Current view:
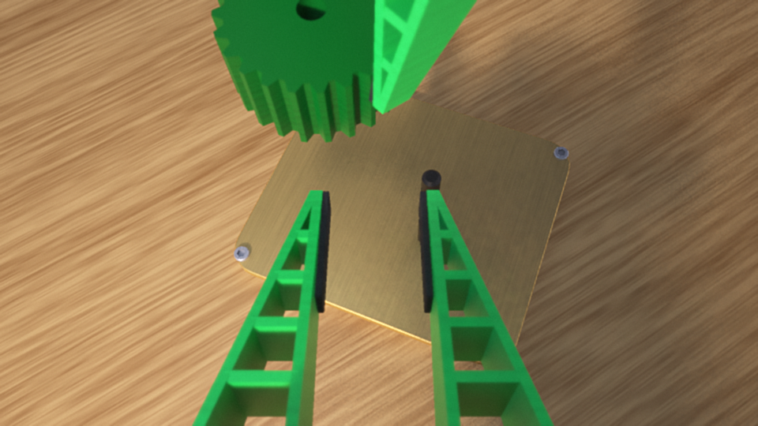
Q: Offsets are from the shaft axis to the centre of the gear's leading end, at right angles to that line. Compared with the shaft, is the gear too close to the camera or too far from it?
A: Too far
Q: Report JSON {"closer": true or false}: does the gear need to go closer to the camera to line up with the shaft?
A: {"closer": true}
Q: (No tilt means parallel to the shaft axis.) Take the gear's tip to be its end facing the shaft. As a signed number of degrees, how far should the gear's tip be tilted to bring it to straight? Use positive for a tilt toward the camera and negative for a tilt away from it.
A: +3°
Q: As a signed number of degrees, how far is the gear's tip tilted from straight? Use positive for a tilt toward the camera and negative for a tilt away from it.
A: -3°
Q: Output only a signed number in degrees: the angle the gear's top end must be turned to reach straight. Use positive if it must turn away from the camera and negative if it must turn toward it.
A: 3
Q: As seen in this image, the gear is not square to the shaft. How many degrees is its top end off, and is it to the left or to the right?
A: 2 degrees, to the right
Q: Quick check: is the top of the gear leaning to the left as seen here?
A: No.
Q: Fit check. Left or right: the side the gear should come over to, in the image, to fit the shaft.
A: Right
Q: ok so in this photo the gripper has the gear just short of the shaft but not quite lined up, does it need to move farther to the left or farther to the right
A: farther to the right
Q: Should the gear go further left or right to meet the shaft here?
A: right
